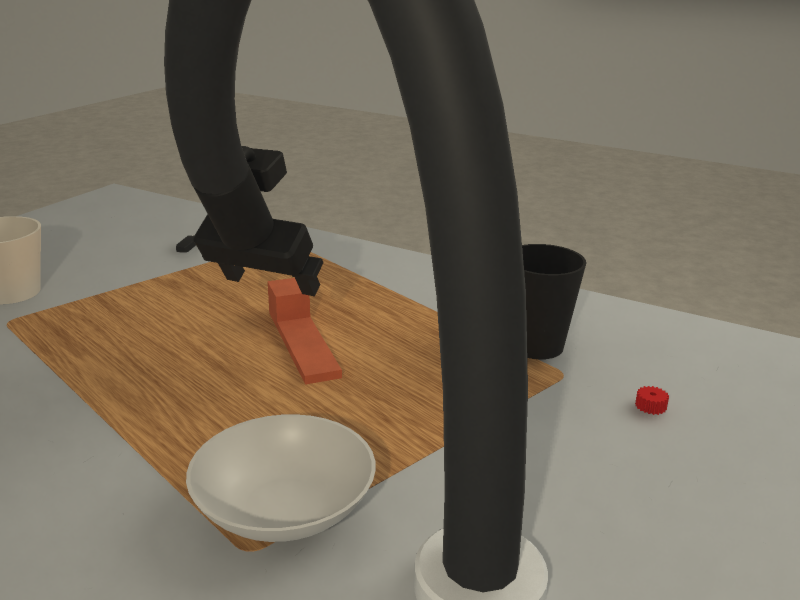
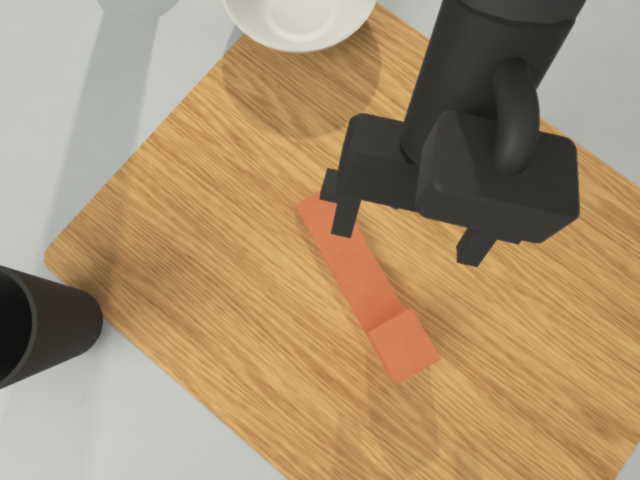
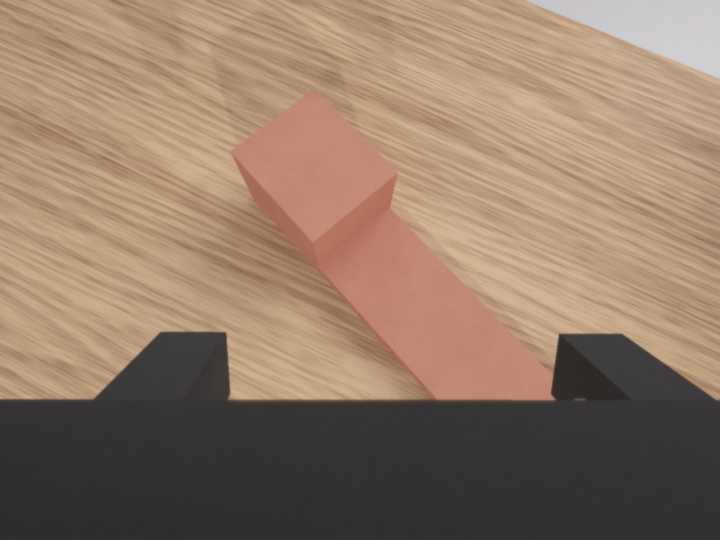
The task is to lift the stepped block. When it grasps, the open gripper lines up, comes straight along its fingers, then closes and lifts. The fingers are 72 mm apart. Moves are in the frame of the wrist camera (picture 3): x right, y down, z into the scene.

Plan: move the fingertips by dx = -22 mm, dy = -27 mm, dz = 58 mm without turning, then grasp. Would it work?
No

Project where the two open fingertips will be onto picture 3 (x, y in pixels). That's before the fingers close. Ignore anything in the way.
(213, 249) and (420, 251)

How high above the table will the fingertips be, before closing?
26 mm
